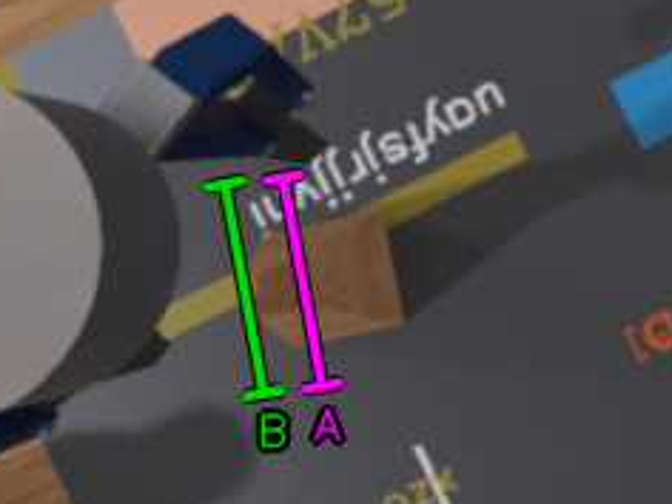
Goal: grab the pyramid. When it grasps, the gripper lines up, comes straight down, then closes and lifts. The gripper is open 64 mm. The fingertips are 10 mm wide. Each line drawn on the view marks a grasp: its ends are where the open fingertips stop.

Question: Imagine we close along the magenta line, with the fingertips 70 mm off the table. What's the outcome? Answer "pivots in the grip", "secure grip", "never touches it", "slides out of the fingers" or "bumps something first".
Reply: secure grip
